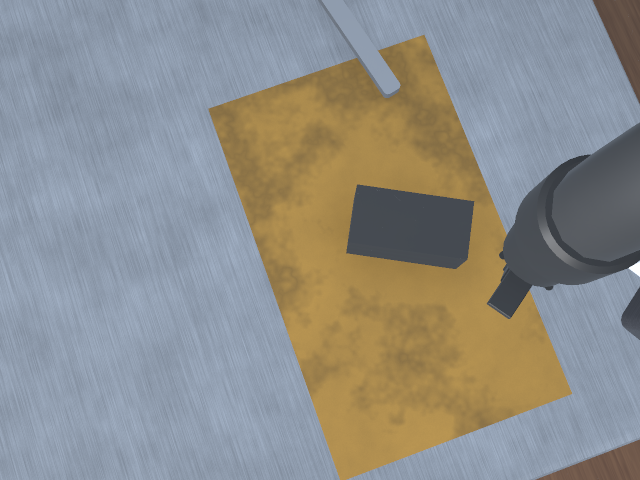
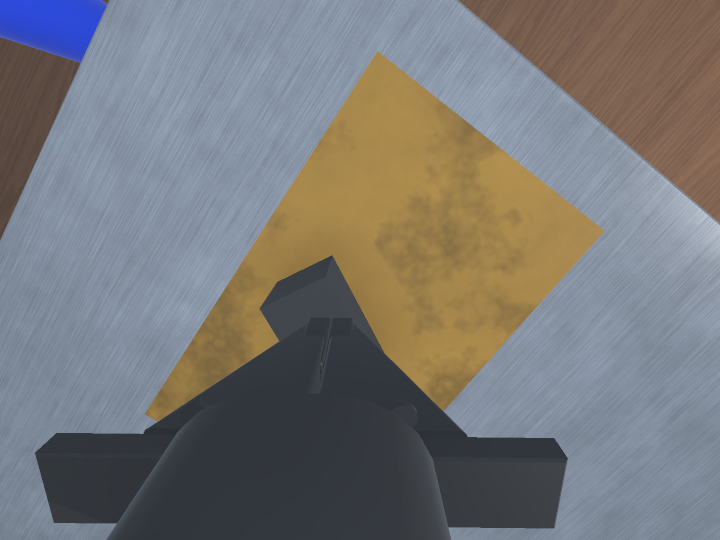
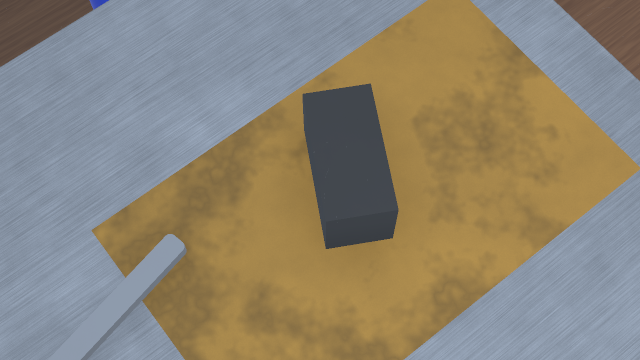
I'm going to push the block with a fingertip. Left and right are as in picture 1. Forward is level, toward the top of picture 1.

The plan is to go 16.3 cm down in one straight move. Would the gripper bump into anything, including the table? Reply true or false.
false
